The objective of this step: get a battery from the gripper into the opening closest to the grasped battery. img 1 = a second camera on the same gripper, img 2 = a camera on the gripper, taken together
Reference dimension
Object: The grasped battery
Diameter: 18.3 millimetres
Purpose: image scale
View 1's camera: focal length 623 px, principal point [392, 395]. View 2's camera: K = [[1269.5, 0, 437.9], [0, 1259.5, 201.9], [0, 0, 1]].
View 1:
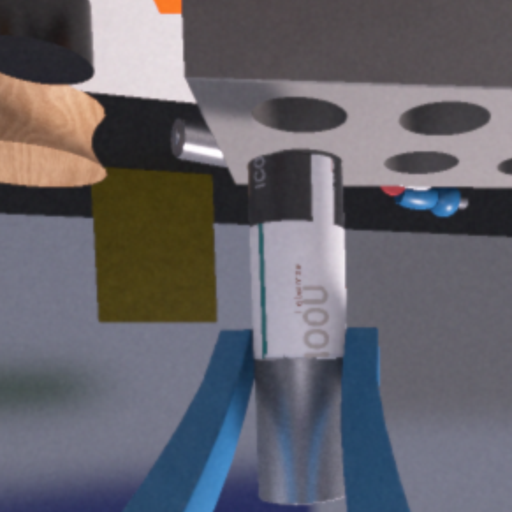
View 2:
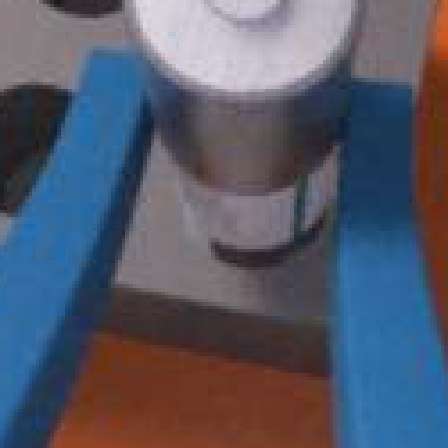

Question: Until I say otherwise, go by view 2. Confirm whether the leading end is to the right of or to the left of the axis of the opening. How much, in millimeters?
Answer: Right, 0.6 mm
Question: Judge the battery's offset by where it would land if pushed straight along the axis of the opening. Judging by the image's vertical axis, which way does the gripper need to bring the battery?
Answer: Up
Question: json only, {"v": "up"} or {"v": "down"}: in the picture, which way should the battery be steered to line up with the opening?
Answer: {"v": "up"}
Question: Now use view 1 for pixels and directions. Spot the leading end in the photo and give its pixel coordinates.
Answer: [295, 165]
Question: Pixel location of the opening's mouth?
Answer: [300, 116]
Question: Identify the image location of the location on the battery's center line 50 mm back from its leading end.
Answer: [302, 420]
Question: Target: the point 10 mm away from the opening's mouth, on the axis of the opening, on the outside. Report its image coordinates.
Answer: [301, 167]
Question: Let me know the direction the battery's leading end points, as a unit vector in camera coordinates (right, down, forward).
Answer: [-0.02, -1.00, -0.07]
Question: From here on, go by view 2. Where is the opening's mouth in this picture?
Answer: [251, 197]
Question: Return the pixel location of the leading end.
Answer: [254, 198]
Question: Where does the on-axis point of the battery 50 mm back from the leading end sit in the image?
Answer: [248, 58]
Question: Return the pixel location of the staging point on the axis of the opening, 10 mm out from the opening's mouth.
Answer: [250, 178]
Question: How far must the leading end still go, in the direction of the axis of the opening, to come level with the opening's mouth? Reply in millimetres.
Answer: 10.4 mm
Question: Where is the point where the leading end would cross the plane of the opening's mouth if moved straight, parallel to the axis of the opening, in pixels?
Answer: [255, 217]
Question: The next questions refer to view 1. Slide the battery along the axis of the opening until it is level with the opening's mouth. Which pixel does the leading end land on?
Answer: [293, 110]
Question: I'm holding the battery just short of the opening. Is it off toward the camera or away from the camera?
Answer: It's off toward the camera.
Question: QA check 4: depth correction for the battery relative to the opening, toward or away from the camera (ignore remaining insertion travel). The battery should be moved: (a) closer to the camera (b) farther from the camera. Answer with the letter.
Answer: b
